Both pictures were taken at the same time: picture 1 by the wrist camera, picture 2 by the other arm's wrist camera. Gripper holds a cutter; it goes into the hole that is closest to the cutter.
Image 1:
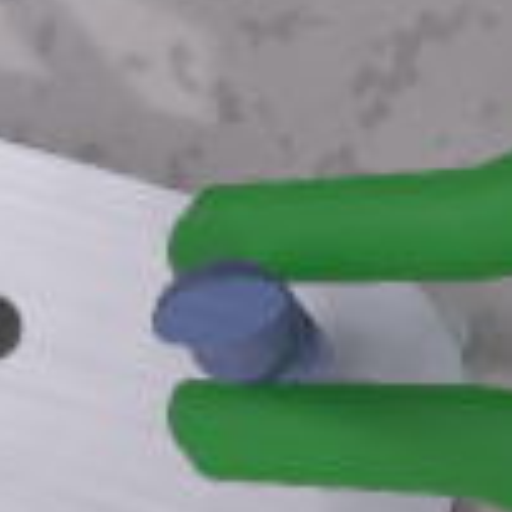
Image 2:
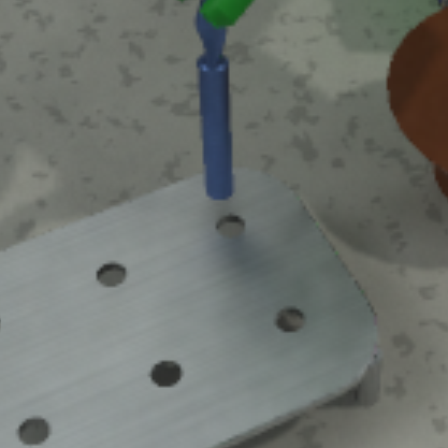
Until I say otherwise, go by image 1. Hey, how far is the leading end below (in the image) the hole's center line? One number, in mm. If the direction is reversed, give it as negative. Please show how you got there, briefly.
Leading end at [296, 354], hole at [276, 419]
Gap along the axis ≈ 4.2 mm
Pushed straight in, it lands at [303, 354]
Its miss has a component of 65.2 px up in the image
Scale that way ≈ 11.98 px/mm
Offset = 65.2 / 11.98 = 5.4 mm
Final answer: -5.4
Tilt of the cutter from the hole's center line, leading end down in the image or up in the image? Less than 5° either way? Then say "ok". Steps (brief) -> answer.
Leading end at [296, 354]
50 mm back along its center line: [256, 333]
If it were straight, that would be at [178, 365]
The difference has a component of 32.6 px up in the image
At about 18.56 px/mm, that's 32.6 / 18.56 = 1.8 mm
Its back end leans asin(1.8 / 50) = 2° that way, so its leading end points down in the image
Final answer: ok
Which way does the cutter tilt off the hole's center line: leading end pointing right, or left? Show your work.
Leading end at [296, 354]
50 mm back along its center line: [256, 333]
If it were straight, that would be at [178, 365]
The difference has a component of 77.4 px right
At about 18.22 px/mm, that's 77.4 / 18.22 = 4.2 mm
Its back end leans asin(4.2 / 50) = 5° that way, so its leading end points left
Final answer: left
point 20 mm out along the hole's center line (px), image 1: [238, 431]
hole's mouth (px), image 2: [231, 226]
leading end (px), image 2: [219, 192]
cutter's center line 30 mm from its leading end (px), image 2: [213, 73]
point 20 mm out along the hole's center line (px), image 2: [223, 159]
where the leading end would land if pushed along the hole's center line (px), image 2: [221, 205]
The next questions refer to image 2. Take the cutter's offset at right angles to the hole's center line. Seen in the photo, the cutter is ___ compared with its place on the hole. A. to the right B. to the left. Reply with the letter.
B
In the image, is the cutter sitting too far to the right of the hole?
No
